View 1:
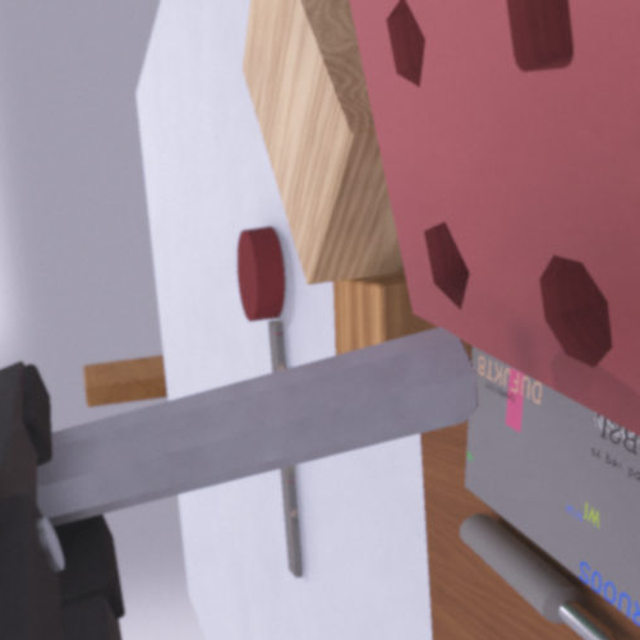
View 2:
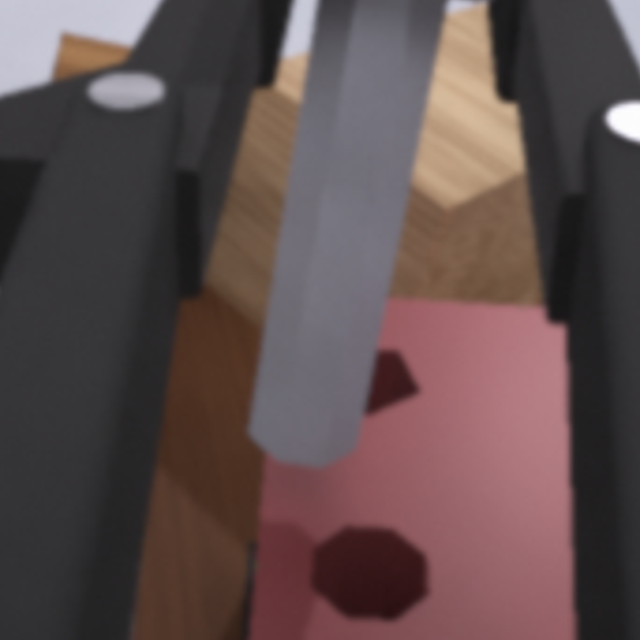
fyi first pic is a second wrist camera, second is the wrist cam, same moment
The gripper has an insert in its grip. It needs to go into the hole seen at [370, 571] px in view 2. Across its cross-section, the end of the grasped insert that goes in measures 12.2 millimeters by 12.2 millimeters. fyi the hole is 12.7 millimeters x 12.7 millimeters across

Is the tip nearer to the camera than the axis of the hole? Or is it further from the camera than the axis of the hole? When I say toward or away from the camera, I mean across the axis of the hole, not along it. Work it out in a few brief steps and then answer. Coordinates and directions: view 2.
View 2: tip at (303, 427), hole at (370, 571)
View 1: tip at (455, 374), hole at (573, 311)
Let g be the gap along the axis, d the offset away from view 2's camera, and s the offset to the right in view 2
s ≈ -8.8 mm
In view 2 it looks 14.1 mm out along the axis: 0.68 g + 0.74 d + 0.03 s = 14.1
In view 1 it looks 14.4 mm out along the axis: 0.9 g + 0.39 d - 0.2 s = 14.4
Solving: g = 9.4 mm, d = 10.8 mm
Final answer: further

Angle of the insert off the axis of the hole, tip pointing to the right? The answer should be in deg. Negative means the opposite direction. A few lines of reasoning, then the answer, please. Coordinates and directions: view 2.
Tip at (303, 427)
50 mm back along its center line: (374, 36)
If it were straight, that would be at (333, 31)
The difference has a component of 41.6 px to the right
At about 10.33 px/mm, that's 41.6 / 10.33 = 4.0 mm
Its back end leans asin(4.0 / 50) = 5° that way, so its tip points to the left
Final answer: -5

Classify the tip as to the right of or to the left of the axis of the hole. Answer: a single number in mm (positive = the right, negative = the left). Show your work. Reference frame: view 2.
Tip at (303, 427), hole at (370, 571)
Gap along the axis ≈ 9.4 mm
Pushed straight in, it lands at (299, 489)
Its miss has a component of 78.0 px to the left
Scale that way ≈ 8.9 px/mm
Offset = 78.0 / 8.9 = 8.8 mm
Final answer: -8.8

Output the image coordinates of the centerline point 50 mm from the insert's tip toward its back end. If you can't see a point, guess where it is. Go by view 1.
(92, 469)

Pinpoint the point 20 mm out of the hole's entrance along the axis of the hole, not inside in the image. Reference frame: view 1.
(396, 371)

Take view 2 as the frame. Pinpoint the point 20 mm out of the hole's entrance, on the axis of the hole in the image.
(385, 429)

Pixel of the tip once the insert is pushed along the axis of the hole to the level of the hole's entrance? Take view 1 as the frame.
(528, 349)

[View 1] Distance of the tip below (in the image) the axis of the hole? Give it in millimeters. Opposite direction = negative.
2.6
